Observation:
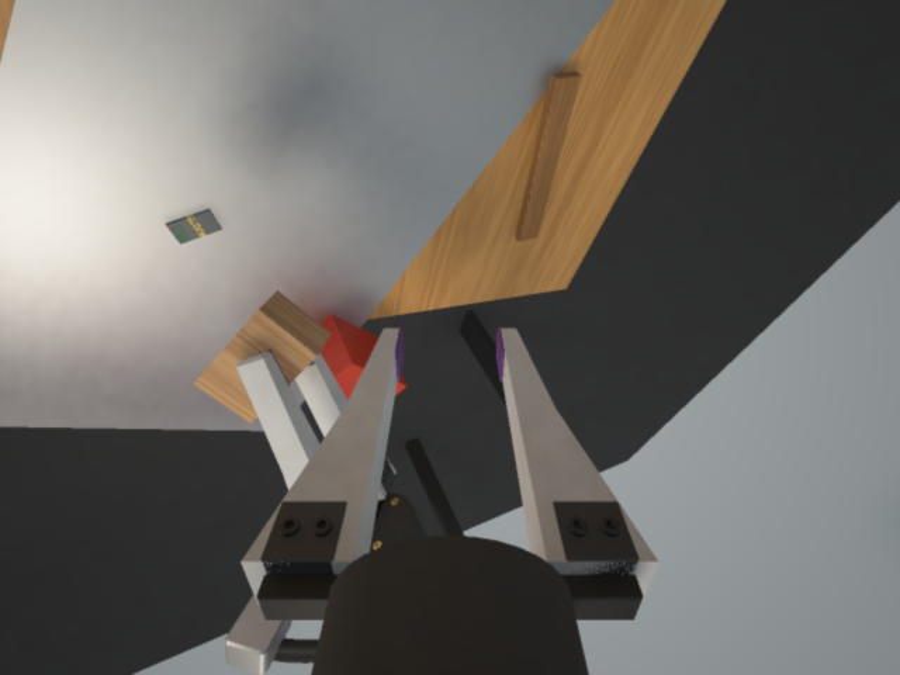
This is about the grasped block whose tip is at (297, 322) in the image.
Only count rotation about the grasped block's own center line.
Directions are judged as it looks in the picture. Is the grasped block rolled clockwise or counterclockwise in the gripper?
Counterclockwise
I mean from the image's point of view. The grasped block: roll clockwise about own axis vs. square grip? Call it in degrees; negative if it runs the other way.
-9.5
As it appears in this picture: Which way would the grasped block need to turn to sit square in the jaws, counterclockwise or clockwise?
Clockwise
